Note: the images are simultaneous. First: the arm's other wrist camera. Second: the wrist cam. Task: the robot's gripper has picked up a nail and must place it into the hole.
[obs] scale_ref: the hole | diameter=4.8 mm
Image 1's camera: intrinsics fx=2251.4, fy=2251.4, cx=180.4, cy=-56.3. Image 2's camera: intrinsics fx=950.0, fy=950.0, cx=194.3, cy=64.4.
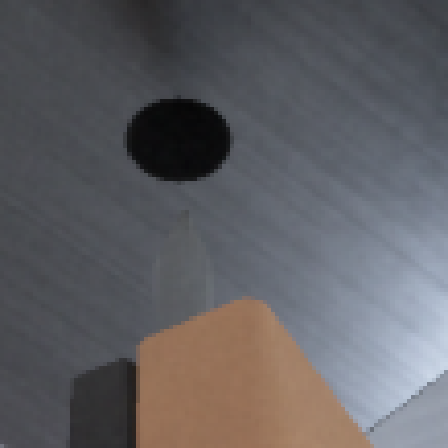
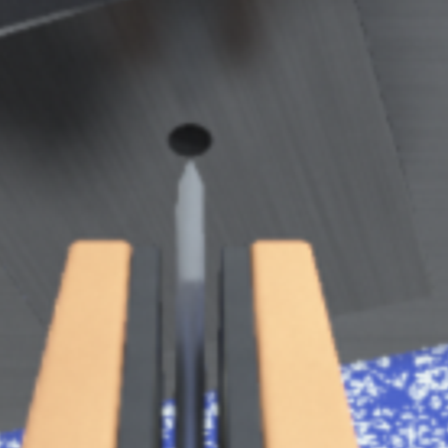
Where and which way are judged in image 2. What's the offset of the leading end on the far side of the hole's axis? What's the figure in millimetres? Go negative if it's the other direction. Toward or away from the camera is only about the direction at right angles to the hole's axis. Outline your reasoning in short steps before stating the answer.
Image 2: leading end at [190, 161], hole at [190, 140]
Image 1: leading end at [184, 212], hole at [178, 140]
Let g be the gap along the axis, d the offset away from image 2's camera, and s the offset to the right in image 2
s ≈ 0.1 mm
In image 2 it looks 2.1 mm out along the axis: 0.66 g + 0.75 d = 2.1
In image 1 it looks 3.1 mm out along the axis: 0.61 g - 0.68 d + 0.41 s = 3.1
Solving: g = 4.1 mm, d = -0.8 mm
Final answer: -0.8
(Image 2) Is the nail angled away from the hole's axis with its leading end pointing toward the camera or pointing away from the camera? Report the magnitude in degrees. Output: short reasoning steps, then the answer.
If it were straight, the nail would be seen about 43° from end-on
It's seen about 43° from end-on
Its back end leans 43 - 43 = 0°
Final answer: 0°
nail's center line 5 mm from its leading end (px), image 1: [182, 289]
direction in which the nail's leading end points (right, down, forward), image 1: [0.02, -0.54, 0.84]
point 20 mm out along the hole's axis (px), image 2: [189, 291]
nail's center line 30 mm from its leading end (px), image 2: [189, 431]
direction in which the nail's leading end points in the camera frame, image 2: [0.00, -0.60, 0.80]
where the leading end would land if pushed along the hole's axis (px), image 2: [190, 134]
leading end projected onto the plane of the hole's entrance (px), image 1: [186, 153]
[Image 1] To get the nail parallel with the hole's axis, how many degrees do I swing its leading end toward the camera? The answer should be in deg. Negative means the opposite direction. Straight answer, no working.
0
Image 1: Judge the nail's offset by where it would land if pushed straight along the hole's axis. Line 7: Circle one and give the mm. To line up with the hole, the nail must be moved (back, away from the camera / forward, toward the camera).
Forward, toward the camera, 0.7 mm
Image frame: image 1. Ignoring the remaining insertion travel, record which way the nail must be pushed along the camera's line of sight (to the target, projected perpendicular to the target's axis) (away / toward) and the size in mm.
Toward, 0.7 mm
